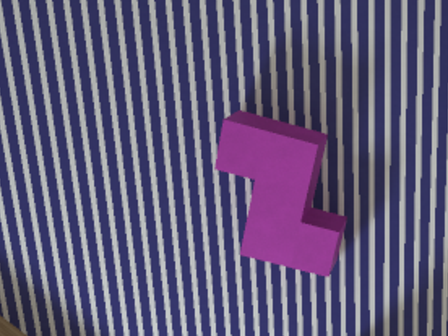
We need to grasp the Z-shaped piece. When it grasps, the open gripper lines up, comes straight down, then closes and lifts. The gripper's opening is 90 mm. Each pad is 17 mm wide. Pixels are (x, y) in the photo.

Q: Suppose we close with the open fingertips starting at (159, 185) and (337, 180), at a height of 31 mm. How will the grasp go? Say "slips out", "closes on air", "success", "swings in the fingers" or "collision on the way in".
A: closes on air
